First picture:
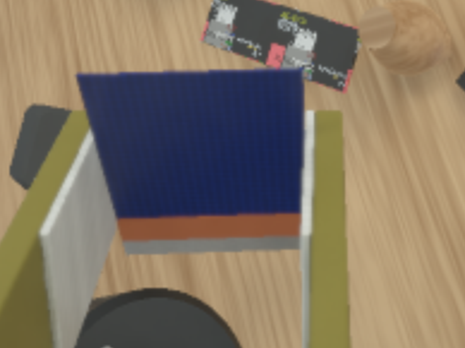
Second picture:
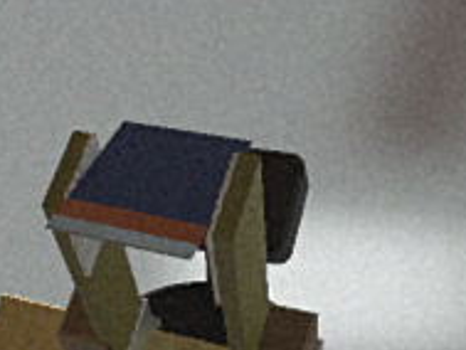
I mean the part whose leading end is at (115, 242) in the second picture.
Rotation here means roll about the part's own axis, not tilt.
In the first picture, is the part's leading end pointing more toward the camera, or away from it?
away
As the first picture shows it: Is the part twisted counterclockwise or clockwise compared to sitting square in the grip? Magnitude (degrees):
counterclockwise, 2 degrees
